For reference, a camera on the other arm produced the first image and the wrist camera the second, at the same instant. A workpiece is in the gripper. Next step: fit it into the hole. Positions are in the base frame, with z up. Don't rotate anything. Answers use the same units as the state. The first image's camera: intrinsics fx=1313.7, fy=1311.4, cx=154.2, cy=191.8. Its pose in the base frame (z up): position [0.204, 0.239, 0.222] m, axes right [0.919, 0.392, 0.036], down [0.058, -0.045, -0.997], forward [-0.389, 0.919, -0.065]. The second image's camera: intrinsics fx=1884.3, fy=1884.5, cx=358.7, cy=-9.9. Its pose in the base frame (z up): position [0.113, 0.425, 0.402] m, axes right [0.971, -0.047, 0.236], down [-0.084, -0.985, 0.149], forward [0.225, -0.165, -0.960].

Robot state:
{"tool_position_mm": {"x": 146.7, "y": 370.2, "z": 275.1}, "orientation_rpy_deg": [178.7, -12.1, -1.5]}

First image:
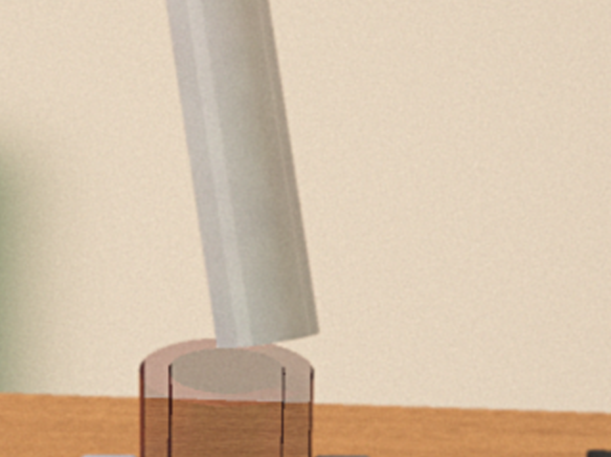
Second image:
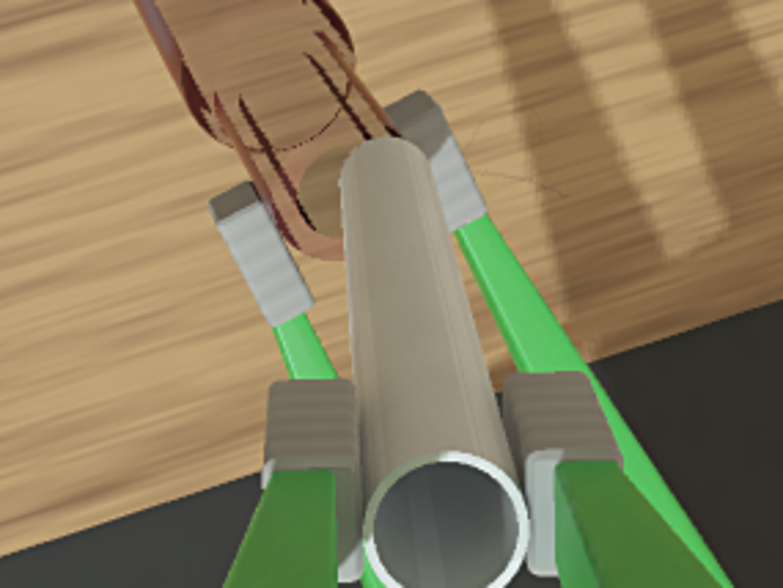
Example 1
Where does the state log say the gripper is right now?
{"x": 146.7, "y": 370.2, "z": 275.1}

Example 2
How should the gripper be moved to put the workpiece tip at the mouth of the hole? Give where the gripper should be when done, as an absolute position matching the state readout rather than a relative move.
{"x": 142.8, "y": 368.7, "z": 271.7}
